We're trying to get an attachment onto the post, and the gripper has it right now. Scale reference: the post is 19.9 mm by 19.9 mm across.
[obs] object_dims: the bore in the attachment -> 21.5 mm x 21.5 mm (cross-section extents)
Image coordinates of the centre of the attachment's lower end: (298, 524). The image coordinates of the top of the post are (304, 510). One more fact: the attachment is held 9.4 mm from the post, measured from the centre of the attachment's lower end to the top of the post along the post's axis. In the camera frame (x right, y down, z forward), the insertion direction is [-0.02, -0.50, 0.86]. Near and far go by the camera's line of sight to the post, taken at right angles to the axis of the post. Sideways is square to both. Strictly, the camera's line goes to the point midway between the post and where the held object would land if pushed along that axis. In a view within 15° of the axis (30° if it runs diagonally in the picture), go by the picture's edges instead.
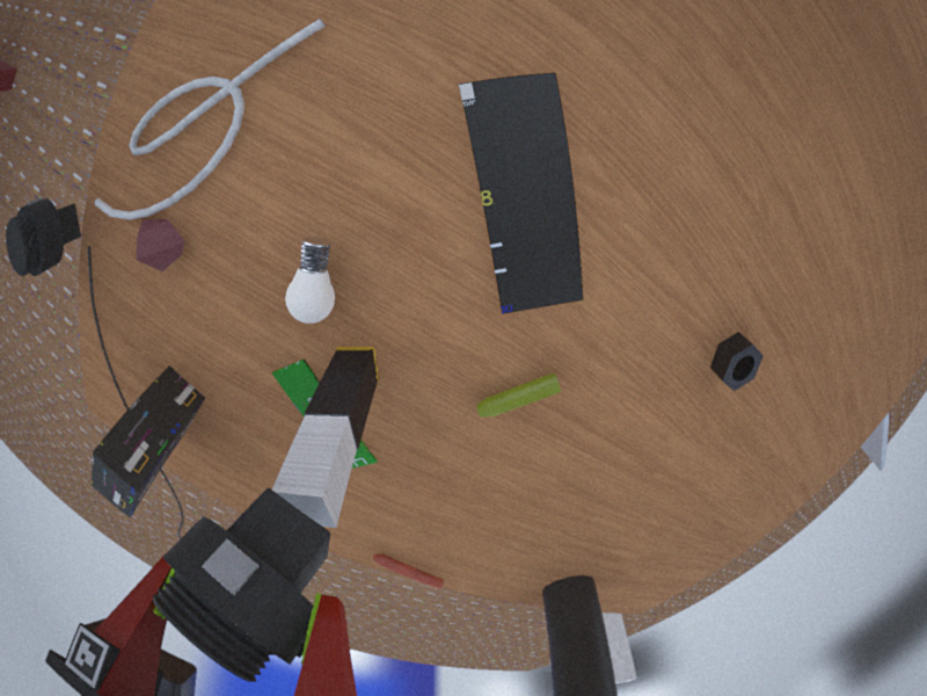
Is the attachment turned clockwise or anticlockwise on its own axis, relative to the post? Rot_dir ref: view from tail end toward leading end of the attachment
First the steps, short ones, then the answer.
Across its leading end, its midline runs from (269, 503) to (329, 546)
Matched to the post, that would run from (272, 510) to (327, 539)
So it's rolled about 21° clockwise
Answer: Clockwise
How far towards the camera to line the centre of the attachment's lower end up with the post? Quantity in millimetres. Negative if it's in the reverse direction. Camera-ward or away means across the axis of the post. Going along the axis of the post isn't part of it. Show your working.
Leading end at (298, 524), post at (304, 510)
Gap along the axis ≈ 9.4 mm
Pushed straight on, it lands at (305, 503)
Its miss has a component of 7.2 px nearer to the camera
Scale that way ≈ 1.35 px/mm
Offset = 7.2 / 1.35 = 5.3 mm
Answer: -5.3
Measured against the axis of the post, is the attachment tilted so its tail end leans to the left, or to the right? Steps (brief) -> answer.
Leading end at (298, 524)
50 mm back along its center line: (208, 634)
If it were straight, that would be at (260, 663)
The difference has a component of 60.1 px to the left
At about 3.57 px/mm, that's 60.1 / 3.57 = 16.8 mm
Its tail end leans asin(16.8 / 50) = 20° that way, so its leading end points to the right
Answer: Left
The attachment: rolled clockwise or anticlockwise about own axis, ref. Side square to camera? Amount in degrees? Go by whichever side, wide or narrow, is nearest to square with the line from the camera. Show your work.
Across its leading end, its midline runs from (269, 503) to (329, 546)
Square to the camera, that would run from (269, 499) to (327, 548)
So it's rolled about 15° anticlockwise
Answer: Anticlockwise, 15°
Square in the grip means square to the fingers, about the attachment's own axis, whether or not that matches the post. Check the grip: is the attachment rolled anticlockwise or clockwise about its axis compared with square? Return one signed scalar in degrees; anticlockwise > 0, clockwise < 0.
-21
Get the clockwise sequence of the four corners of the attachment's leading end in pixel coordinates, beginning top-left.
(267, 485), (331, 531), (327, 558), (271, 518)
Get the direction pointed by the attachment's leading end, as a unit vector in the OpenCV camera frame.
[0.34, -0.43, 0.84]
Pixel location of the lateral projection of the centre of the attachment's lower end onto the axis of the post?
(297, 531)
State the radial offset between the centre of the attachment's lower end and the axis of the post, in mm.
5.4 mm
